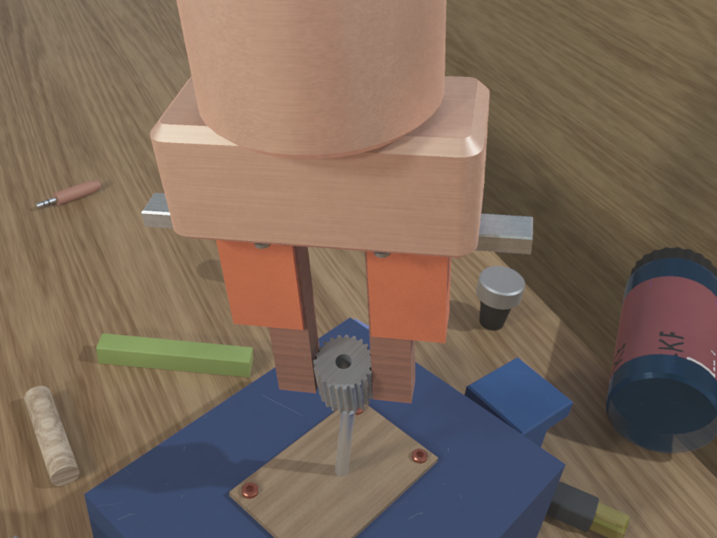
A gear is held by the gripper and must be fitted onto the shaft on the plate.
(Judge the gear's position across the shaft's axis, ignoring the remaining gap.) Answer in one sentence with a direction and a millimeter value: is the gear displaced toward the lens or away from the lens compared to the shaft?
It is displaced 1.2 mm toward the lens.
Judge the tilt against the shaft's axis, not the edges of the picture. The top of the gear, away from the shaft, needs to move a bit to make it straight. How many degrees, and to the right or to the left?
6.1° to the right
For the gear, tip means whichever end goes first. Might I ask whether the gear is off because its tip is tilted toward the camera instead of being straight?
No
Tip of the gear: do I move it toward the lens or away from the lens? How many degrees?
Toward the lens, 19.0°
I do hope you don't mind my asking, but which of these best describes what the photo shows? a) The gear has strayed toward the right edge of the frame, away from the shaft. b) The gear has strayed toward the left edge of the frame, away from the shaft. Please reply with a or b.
b
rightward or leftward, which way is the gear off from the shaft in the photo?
leftward
